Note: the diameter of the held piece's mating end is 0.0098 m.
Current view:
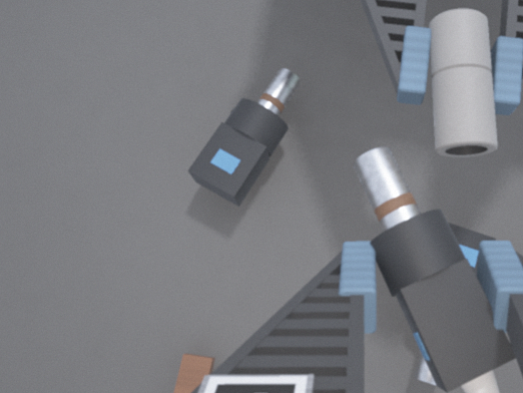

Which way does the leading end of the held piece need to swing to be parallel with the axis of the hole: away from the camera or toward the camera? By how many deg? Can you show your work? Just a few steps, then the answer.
If it were straight, the held piece would be seen about 77° from end-on
It's seen about 73° from end-on
Its back end leans 77 - 73 = 4° toward the camera, so its leading end points away from the camera
Answer: Toward, 4°
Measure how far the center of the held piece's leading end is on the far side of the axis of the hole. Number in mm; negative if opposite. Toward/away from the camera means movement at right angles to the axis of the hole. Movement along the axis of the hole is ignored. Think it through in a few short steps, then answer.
Leading end at (370, 156), hole at (466, 150)
Gap along the axis ≈ 3.7 mm
Pushed straight in, it lands at (370, 141)
Its miss has a component of 13.1 px toward the camera
Scale that way ≈ 0.94 px/mm
Offset = 13.1 / 0.94 = 13.9 mm
Answer: -13.9
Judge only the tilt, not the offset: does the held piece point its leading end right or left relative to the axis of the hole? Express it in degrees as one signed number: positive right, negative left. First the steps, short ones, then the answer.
Leading end at (370, 156)
50 mm back along its center line: (467, 358)
If it were straight, that would be at (376, 377)
The difference has a component of 92.2 px right
At about 4.62 px/mm, that's 92.2 / 4.62 = 20.0 mm
Its back end leans asin(20.0 / 50) = 24° that way, so its leading end points left
Answer: -24
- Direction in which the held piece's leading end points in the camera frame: [-0.41, -0.86, 0.31]
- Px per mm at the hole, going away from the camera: 0.9
